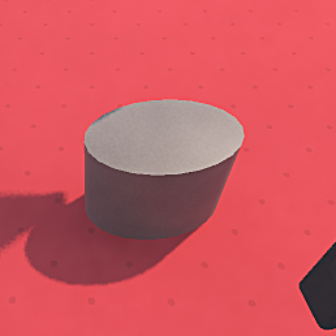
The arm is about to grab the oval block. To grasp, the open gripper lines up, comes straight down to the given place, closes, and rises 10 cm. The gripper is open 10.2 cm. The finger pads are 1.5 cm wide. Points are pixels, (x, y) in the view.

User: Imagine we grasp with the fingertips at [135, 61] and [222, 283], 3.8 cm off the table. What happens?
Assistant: It's held firmly, and lifts cleanly.
